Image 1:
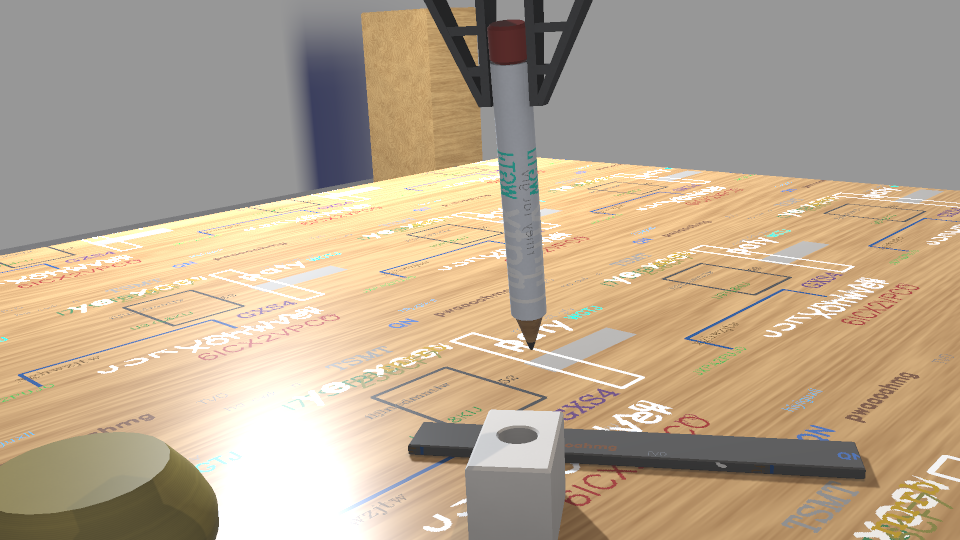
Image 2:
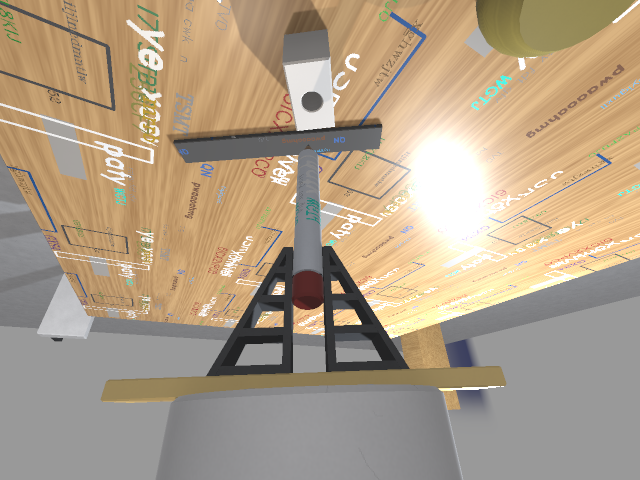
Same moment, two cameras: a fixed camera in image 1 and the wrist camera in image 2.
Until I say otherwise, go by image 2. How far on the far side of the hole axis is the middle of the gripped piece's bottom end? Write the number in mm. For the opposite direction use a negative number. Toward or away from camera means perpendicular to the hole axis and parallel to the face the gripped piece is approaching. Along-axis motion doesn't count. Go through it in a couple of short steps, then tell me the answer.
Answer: Image 2: leading end at (308, 145), hole at (311, 102)
Image 1: leading end at (531, 349), hole at (518, 434)
Let g be the gap along the axis, d the offset away from image 2's camera, and s the offset to the right in image 2
s ≈ -3.0 mm
In image 2 it looks 24.8 mm out along the axis: 0.55 g + 0.83 d + 0.01 s = 24.8
In image 1 it looks 29.3 mm out along the axis: 0.91 g + 0.41 d + 0.11 s = 29.3
Solving: g = 27.2 mm, d = 11.9 mm
Final answer: +11.9
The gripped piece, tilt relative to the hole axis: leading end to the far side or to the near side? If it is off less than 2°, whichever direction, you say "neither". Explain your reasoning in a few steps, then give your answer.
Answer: If it were straight, the gripped piece would be seen about 41° from end-on
It's seen about 30° from end-on
Its back end leans 41 - 30 = 11° to the near side, so its leading end points to the far side
Final answer: far side
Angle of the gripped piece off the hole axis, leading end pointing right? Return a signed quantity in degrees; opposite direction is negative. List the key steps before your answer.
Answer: Leading end at (308, 145)
50 mm back along its center line: (308, 195)
If it were straight, that would be at (309, 208)
The difference has a component of 1.1 px left
At about 1.88 px/mm, that's 1.1 / 1.88 = 0.6 mm
Its back end leans asin(0.6 / 50) = 1° that way, so its leading end points right
Final answer: +1
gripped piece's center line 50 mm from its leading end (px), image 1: (521, 217)
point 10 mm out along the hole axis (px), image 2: (312, 111)
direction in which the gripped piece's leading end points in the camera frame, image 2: [-0.02, -0.74, 0.67]
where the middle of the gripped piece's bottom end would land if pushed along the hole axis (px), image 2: (307, 117)
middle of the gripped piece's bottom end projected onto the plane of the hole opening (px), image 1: (534, 421)
